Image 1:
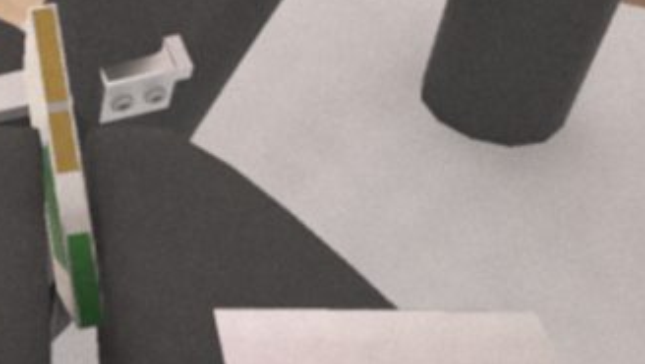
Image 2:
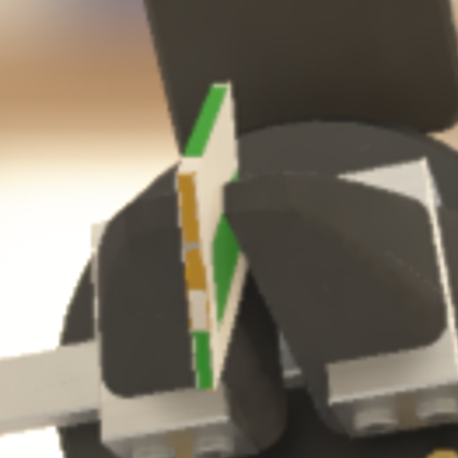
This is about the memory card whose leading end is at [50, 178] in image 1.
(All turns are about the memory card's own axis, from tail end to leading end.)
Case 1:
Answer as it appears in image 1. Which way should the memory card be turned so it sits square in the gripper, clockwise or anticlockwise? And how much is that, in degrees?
9° clockwise
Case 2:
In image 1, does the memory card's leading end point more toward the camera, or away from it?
away
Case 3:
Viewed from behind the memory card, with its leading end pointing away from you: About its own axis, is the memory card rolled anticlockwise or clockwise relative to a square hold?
anticlockwise
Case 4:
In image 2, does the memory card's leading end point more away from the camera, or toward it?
toward
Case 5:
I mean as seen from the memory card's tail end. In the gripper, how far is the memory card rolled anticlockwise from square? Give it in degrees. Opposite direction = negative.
9
